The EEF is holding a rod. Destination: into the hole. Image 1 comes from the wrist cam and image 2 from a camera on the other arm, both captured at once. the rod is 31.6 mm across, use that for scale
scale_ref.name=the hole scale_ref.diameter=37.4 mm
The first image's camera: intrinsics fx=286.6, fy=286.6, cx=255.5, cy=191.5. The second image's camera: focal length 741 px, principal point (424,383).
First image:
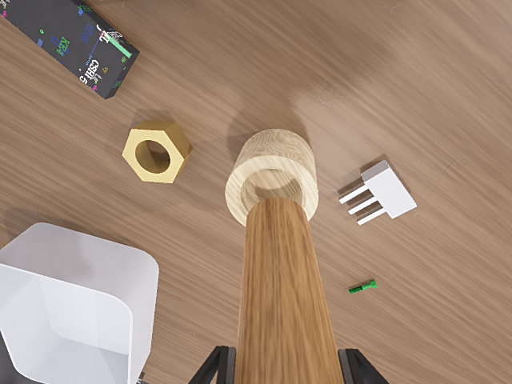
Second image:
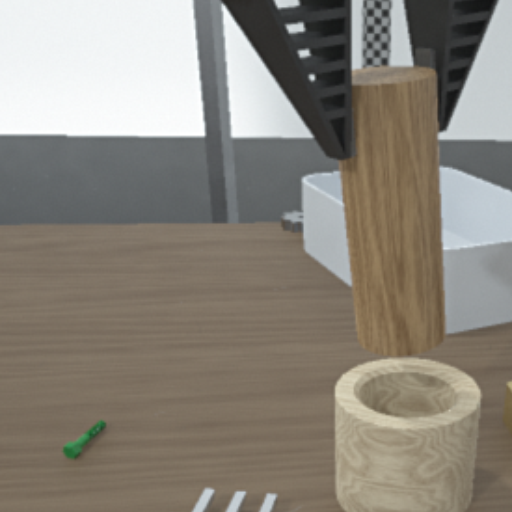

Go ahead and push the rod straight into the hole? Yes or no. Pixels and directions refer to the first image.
No. Swing the rod's back end 6° left, pivoting on its tip. Shift the rod 5 mm left. Then push it straight in.
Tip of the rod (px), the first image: (276,223)
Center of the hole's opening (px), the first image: (270,198)
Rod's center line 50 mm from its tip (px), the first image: (282,307)
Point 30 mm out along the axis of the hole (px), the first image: (265,229)
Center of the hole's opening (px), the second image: (408,389)
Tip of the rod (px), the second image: (401,334)
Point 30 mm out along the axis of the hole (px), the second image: (411,316)
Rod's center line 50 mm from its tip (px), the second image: (391,197)
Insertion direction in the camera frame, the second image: [-0.05, 0.88, 0.47]
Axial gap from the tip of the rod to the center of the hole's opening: 25 mm
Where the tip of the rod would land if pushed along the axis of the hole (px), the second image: (399,394)
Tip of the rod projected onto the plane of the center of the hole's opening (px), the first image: (279,197)

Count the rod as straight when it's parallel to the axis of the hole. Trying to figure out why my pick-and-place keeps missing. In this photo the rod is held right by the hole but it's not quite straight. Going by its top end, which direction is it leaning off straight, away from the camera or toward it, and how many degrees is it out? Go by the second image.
Toward the camera, 4°

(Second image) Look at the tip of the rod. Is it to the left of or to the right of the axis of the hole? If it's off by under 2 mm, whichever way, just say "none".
Left
